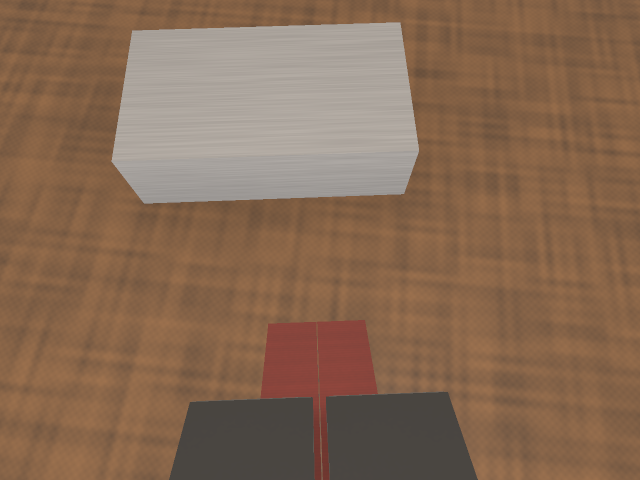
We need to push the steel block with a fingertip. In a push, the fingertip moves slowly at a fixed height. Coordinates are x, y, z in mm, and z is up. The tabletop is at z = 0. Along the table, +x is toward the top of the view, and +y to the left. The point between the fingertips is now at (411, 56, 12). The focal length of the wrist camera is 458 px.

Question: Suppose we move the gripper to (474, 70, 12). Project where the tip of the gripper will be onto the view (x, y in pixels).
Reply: (268, 111)

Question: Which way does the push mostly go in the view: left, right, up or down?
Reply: up

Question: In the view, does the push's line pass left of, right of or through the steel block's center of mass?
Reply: Through it

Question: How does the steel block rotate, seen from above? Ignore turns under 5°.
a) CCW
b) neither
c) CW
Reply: b

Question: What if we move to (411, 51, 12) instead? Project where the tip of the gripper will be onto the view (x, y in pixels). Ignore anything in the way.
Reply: (341, 341)

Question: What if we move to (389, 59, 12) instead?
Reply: (303, 444)

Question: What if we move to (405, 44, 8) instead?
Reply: (372, 368)

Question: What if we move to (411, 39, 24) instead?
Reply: (404, 331)
